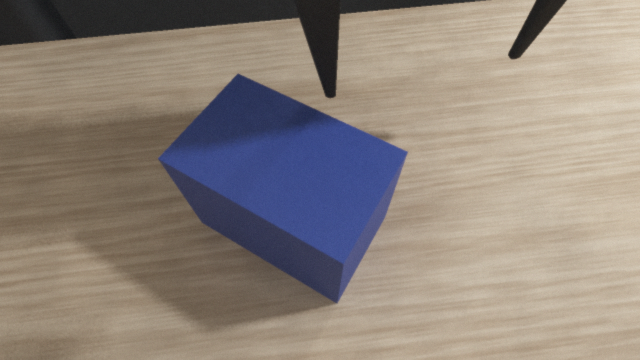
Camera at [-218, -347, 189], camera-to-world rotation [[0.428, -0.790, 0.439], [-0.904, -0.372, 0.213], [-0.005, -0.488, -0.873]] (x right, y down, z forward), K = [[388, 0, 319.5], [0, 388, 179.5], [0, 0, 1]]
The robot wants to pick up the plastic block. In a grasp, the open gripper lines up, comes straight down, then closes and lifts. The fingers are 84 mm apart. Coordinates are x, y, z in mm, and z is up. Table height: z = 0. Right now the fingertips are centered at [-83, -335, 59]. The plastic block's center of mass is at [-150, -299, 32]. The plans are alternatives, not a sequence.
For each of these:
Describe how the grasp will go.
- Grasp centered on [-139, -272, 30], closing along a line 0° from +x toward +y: It's held firmly, and lifts cleanly.
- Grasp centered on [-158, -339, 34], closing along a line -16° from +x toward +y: A finger catches its edge, and pushes it aside.
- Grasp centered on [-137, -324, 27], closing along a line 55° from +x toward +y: It slips out of the fingers as they lift.
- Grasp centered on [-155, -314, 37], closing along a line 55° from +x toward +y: A finger hits the plastic block on the way in.
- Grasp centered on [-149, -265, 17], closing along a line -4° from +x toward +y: It's held firmly, and lifts cleanly.
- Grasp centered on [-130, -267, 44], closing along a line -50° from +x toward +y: It slips out as the fingers close.
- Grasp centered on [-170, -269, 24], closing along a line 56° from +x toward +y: It slips out as the fingers close.
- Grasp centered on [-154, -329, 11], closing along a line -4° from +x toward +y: It's held firmly, and lifts cleanly.
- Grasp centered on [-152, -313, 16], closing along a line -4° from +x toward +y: It's held firmly, and lifts cleanly.
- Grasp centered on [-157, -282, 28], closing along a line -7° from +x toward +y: It's held firmly, and lifts cleanly.
